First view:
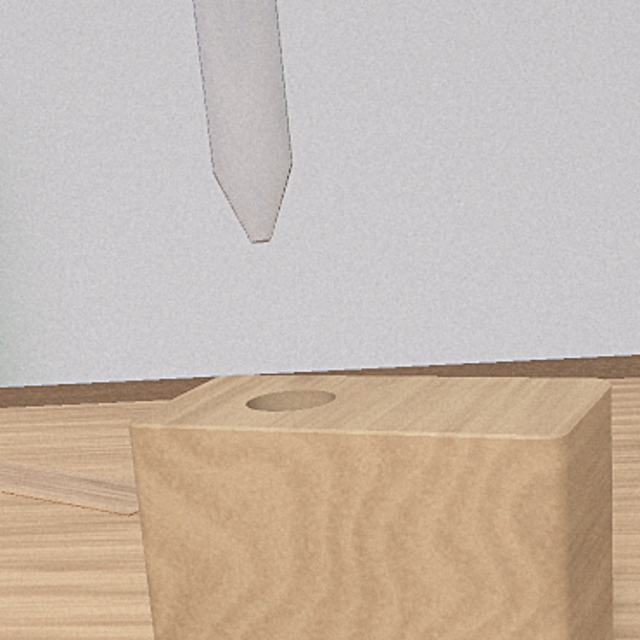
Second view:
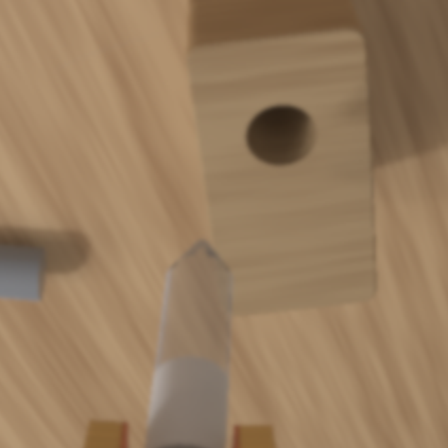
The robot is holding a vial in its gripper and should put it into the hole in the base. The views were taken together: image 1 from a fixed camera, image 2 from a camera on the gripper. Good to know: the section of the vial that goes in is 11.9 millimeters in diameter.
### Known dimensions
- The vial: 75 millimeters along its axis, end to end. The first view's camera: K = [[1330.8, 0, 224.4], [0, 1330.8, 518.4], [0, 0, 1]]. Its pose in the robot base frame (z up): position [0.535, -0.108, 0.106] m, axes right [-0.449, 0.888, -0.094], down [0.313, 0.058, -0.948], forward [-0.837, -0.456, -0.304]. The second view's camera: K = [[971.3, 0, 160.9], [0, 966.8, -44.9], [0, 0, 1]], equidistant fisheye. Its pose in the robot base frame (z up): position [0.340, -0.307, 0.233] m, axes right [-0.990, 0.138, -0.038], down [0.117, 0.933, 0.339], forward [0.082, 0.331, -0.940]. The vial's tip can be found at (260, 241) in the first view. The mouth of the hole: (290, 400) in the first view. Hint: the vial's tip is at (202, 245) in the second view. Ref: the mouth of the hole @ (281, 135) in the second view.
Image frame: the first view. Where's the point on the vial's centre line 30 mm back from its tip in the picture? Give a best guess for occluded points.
(237, 29)
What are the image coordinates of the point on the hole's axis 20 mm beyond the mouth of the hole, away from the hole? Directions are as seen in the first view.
(281, 281)
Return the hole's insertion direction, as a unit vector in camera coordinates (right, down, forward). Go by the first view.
[0.09, 0.95, 0.30]
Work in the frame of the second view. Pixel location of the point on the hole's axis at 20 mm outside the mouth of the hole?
(288, 187)
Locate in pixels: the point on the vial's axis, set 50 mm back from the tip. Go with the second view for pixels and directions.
(186, 441)
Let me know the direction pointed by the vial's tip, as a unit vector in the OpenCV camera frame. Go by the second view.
[0.08, -0.34, 0.94]
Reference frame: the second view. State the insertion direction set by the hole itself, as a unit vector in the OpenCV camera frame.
[0.04, -0.34, 0.94]
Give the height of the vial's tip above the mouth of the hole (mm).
28.7 mm
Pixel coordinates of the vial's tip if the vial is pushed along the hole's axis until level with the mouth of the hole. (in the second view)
(202, 165)
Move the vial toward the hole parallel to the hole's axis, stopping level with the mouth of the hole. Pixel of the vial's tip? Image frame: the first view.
(276, 427)
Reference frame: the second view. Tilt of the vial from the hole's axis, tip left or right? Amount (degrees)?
right, 3 deg
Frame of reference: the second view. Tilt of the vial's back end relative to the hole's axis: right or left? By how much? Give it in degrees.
left, 3 deg
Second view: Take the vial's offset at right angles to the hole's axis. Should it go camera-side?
Yes.
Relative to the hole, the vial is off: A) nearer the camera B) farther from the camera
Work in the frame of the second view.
B
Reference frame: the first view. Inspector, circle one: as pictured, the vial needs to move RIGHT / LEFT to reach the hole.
Right
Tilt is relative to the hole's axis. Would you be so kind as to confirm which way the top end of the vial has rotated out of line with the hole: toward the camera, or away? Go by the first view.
Toward
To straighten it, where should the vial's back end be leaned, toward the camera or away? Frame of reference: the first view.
It should be leaned away from the camera.
